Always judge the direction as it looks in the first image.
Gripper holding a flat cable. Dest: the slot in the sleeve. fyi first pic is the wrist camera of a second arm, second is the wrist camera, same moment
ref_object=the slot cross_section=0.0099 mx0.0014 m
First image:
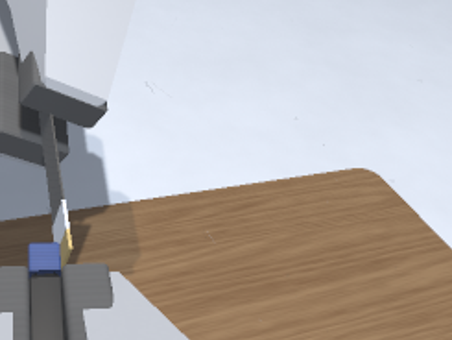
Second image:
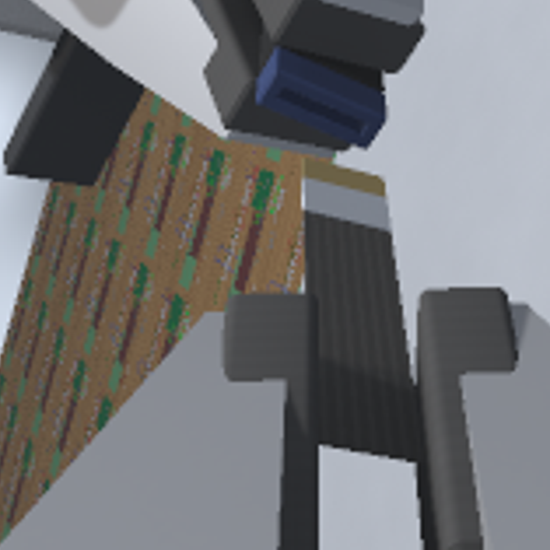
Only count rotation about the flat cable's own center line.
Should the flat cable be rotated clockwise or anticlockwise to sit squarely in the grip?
Clockwise
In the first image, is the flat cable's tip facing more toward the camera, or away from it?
Toward
